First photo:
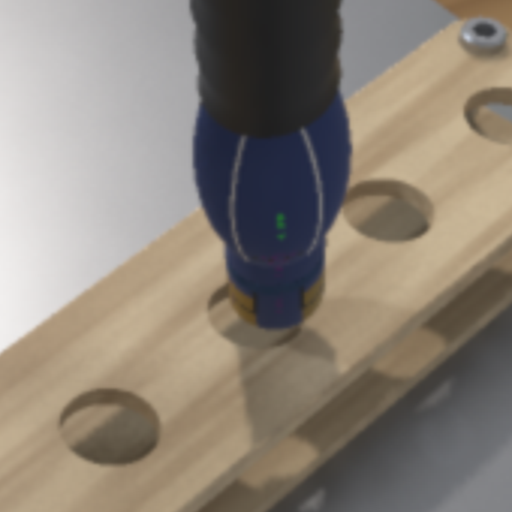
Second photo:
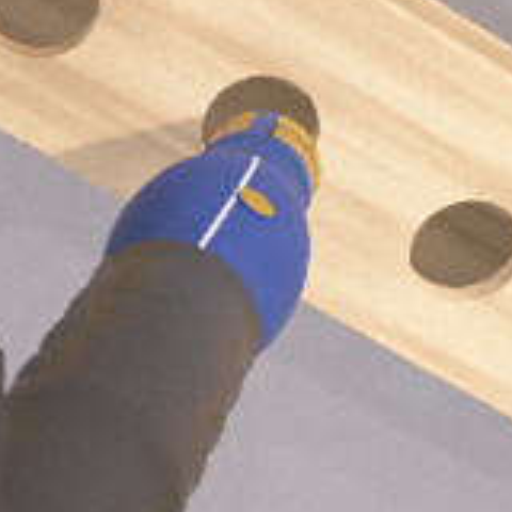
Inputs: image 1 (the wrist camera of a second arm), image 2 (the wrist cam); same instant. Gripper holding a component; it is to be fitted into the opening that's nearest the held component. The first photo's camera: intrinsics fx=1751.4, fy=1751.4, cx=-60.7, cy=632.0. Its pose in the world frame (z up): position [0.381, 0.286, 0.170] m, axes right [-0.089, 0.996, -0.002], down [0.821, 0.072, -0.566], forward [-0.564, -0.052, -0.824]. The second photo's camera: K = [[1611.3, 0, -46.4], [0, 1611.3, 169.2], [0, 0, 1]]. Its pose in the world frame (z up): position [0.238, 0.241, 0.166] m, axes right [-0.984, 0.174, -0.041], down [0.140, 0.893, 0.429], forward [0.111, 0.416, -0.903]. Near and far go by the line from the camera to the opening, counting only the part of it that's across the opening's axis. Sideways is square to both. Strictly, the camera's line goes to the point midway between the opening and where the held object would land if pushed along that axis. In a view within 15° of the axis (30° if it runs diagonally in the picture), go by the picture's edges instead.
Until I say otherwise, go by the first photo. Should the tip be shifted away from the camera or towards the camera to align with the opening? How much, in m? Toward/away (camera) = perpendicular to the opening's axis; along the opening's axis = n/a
away, 0.0001 m
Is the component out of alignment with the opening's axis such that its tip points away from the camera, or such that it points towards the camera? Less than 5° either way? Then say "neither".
away
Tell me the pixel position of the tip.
(276, 289)
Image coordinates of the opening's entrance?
(255, 313)
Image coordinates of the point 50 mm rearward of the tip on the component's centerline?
(266, 21)
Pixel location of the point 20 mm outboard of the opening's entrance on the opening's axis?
(282, 185)
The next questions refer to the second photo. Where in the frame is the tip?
(263, 165)
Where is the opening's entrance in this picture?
(260, 130)
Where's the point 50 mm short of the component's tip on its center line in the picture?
(142, 369)
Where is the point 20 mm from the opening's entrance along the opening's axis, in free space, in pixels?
(289, 221)
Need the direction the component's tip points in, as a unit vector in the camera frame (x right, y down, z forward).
[0.34, -0.29, 0.89]
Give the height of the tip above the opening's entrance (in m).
0.0045 m
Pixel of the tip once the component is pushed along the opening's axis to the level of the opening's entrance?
(257, 146)
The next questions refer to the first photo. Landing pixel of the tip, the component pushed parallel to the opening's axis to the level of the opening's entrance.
(270, 316)
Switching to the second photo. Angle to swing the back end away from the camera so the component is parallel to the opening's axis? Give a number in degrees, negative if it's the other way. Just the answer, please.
13.0
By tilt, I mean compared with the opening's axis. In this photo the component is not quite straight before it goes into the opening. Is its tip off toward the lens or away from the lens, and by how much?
Away from the lens, 13.0°
